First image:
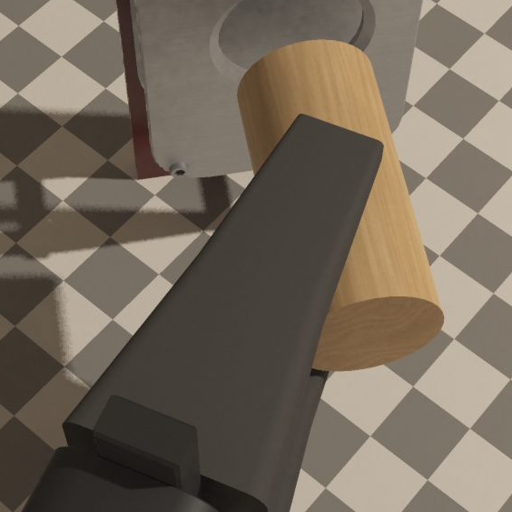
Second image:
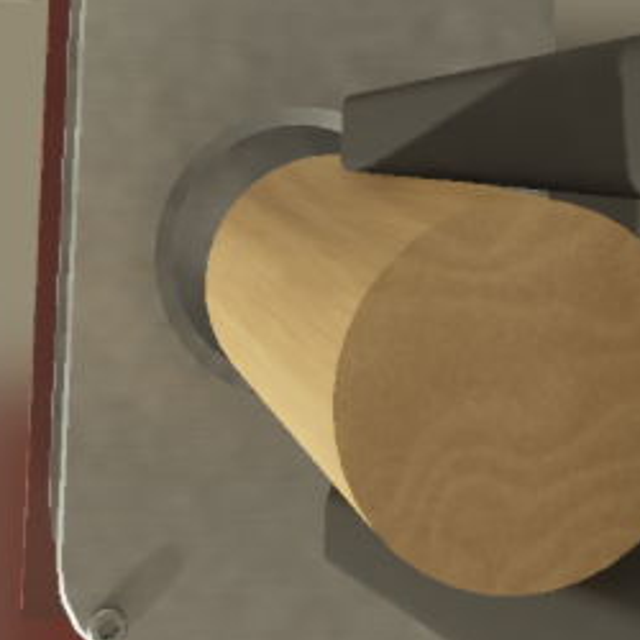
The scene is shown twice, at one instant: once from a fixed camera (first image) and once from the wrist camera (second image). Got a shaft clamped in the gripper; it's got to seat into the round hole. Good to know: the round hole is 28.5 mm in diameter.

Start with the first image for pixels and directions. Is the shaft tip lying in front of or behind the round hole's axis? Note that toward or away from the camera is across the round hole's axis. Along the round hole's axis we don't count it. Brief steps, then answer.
The first image: tip at (305, 85), round hole at (292, 37)
The second image: tip at (330, 281), round hole at (301, 253)
Let g be the gap along the axis, d the offset away from the first image's camera, and s the offset to the right in the first image
s ≈ 0.0 mm
In the first image it looks 9.2 mm out along the axis: 0.78 g + 0.63 d = 9.2
In the second image it looks 4.0 mm out along the axis: 0.25 g - 0.61 d - 0.76 s = 4.0
Solving: g = 12.8 mm, d = -1.3 mm
Answer: in front
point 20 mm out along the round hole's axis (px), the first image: (314, 120)
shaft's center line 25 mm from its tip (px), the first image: (333, 197)
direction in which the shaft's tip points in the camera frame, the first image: [-0.19, -0.85, 0.49]
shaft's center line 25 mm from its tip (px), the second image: (401, 323)
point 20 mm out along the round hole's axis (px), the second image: (346, 278)
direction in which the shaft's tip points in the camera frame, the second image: [-0.24, 0.00, 0.97]
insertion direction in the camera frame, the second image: [-0.24, 0.00, 0.97]
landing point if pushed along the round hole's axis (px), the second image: (303, 264)
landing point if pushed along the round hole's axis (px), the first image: (291, 32)
